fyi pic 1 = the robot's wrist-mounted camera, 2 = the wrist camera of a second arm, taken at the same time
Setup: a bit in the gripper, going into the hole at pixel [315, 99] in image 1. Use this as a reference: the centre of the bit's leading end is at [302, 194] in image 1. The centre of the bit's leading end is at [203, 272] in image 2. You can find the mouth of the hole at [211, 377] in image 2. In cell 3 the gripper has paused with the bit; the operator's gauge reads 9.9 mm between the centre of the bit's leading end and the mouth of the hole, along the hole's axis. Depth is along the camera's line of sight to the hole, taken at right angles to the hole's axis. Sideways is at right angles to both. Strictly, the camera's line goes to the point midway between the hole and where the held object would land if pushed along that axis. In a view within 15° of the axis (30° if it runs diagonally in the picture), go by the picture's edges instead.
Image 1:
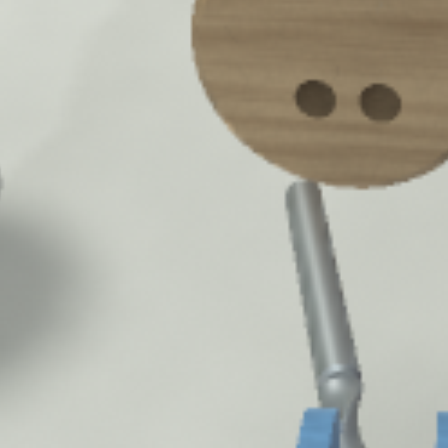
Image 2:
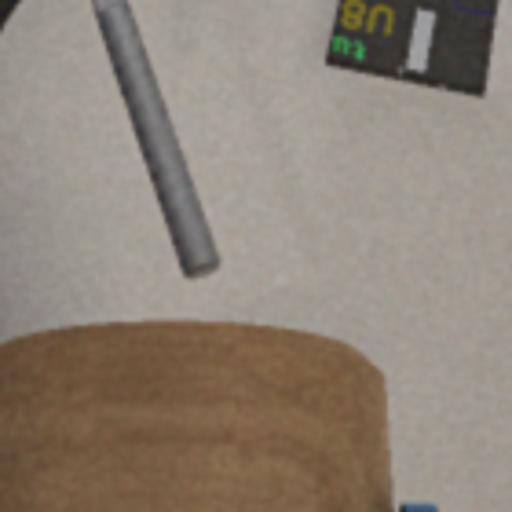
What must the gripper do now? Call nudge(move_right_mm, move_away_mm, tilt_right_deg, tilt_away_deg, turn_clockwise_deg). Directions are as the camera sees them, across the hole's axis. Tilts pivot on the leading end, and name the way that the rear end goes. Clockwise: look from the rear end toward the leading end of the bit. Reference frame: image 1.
nudge(-2.5, -4.2, -18, 9, 0)
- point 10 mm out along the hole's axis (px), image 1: [292, 151]
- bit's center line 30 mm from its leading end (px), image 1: [343, 407]
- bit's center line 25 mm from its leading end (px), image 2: [120, 33]
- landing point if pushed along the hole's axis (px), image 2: [203, 388]
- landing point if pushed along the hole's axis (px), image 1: [324, 139]
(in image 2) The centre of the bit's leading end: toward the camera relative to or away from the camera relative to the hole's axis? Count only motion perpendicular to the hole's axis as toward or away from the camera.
away
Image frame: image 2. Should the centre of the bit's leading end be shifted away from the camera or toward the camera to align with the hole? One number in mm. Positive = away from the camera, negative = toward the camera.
-4.8
